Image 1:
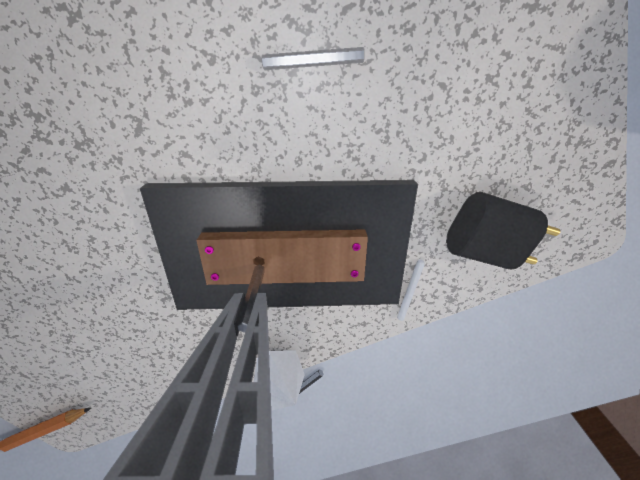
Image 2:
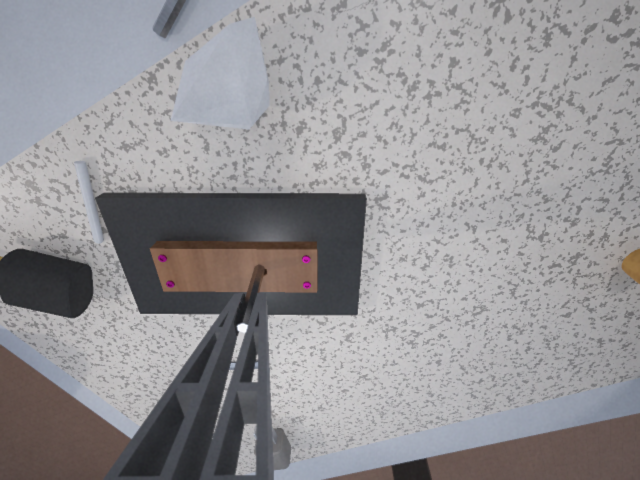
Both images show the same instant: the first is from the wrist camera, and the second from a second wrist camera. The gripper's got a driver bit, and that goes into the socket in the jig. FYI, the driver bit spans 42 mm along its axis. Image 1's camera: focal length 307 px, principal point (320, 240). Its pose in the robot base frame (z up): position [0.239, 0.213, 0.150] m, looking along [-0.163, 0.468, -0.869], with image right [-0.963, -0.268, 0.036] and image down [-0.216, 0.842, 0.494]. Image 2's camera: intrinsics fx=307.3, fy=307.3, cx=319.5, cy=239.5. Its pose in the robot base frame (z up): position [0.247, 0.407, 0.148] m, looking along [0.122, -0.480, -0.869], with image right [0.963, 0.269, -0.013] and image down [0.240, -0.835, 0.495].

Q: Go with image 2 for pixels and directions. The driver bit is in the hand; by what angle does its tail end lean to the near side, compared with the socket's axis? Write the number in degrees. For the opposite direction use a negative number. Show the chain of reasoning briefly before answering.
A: Tip at (259, 268)
30 mm back along its center line: (248, 307)
If it were straight, that would be at (247, 307)
The difference has a component of 0.4 px to the near side
At about 1.71 px/mm, that's 0.4 / 1.71 = 0.2 mm
Its tail end leans asin(0.2 / 30) = 0° that way
So: 0
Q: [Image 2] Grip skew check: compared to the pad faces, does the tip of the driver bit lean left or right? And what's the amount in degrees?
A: 0°
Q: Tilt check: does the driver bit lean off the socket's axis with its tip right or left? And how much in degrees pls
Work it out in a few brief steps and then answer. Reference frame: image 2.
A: Tip at (259, 268)
30 mm back along its center line: (248, 307)
If it were straight, that would be at (247, 307)
The difference has a component of 1.6 px right
At about 2.32 px/mm, that's 1.6 / 2.32 = 0.7 mm
Its tail end leans asin(0.7 / 30) = 1° that way, so its tip points left
So: 1° left
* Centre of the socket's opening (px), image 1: (258, 261)
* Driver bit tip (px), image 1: (259, 268)
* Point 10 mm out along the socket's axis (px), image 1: (256, 273)
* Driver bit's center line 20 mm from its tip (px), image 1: (253, 293)
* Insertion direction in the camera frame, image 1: [-0.04, -0.49, 0.87]
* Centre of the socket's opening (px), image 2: (261, 271)
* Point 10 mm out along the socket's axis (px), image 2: (258, 283)
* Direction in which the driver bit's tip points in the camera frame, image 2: [-0.01, -0.49, 0.87]
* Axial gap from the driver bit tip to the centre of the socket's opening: 1.4 mm
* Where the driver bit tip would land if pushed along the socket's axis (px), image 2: (260, 266)
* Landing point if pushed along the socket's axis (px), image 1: (260, 267)
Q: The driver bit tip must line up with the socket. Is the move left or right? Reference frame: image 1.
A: Left
